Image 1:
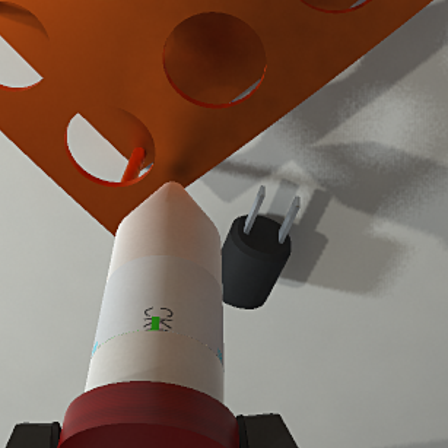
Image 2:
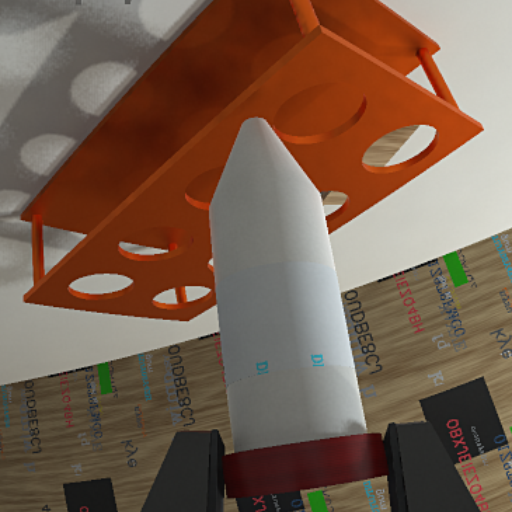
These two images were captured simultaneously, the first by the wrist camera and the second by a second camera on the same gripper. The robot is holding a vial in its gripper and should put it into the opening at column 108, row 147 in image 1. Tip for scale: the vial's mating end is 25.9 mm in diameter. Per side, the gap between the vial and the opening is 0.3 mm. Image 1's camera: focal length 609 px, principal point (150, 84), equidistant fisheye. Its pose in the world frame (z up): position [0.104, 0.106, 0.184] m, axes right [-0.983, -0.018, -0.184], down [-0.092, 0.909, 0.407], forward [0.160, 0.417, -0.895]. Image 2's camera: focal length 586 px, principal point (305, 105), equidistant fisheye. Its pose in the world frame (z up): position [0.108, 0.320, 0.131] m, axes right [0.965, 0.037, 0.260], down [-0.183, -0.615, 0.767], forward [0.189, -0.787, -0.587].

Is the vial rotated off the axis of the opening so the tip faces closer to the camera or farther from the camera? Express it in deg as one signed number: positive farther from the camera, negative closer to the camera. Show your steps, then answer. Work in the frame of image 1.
If it were straight, the vial would be seen about 35° from end-on
It's seen about 34° from end-on
Its tail end leans 35 - 34 = 1° closer to the camera, so its tip points farther from the camera
Final answer: 1

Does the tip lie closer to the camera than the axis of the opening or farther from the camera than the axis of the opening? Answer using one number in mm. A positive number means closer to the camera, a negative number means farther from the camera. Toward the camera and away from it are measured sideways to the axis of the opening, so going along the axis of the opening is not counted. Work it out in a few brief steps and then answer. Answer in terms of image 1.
Image 1: tip at (172, 191), opening at (108, 147)
Image 2: tip at (254, 125), opening at (320, 115)
Let g be the gap along the axis, d the offset away from image 1's camera, and s the offset to the right in image 1
s ≈ 20.8 mm
In image 1 it looks 3.2 mm out along the axis: 0.55 g + 0.83 d - 0.09 s = 3.2
In image 2 it looks -3.1 mm out along the axis: 0.82 g - 0.48 d - 0.3 s = -3.1
Solving: g = 5.3 mm, d = 2.6 mm
Final answer: -2.6

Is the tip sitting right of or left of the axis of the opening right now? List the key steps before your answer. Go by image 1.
Tip at (172, 191), opening at (108, 147)
Gap along the axis ≈ 5.3 mm
Pushed straight in, it lands at (175, 181)
Its miss has a component of 73.9 px right
Scale that way ≈ 3.55 px/mm
Offset = 73.9 / 3.55 = 20.8 mm
Final answer: right

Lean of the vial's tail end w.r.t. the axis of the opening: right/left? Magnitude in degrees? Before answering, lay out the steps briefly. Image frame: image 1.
Tip at (172, 191)
50 mm back along its center line: (161, 324)
If it were straight, that would be at (135, 321)
The difference has a component of 24.1 px right
At about 4.74 px/mm, that's 24.1 / 4.74 = 5.1 mm
Its tail end leans asin(5.1 / 50) = 6° that way, so its tip points left
Final answer: 6 deg right

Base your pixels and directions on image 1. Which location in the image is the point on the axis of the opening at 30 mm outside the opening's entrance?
(78, 209)

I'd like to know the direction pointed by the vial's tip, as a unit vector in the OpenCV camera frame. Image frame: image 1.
[0.08, -0.41, 0.91]

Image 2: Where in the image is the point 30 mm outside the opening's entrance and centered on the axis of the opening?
(353, 210)

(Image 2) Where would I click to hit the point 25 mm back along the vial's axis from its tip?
(266, 213)

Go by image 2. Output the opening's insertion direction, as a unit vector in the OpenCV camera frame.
[-0.26, -0.77, 0.59]

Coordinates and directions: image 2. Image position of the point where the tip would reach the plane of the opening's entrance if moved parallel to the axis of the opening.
(250, 108)
